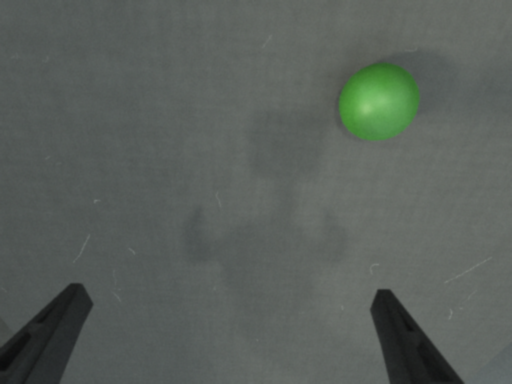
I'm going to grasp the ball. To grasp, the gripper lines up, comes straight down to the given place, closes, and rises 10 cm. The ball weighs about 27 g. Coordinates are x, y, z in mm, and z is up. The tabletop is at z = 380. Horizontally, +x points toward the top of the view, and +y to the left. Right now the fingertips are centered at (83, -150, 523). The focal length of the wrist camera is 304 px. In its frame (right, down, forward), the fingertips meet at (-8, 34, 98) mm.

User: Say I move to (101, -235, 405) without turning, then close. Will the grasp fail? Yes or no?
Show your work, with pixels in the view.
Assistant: Open fingertips: (311, 107) and (468, 108)
Their height above the table: 25 mm
Way in: clear.
The fingers overlap it by 20 mm from their tips.
Width at the pads: 43 mm
Once gripped, the pads press on it about 10° from head-on.
Weight: about 27 g
Center of mass: (377, 103), 2 mm horizontally from the middle of where it's gripped
The pads can hold that.
Answer: No
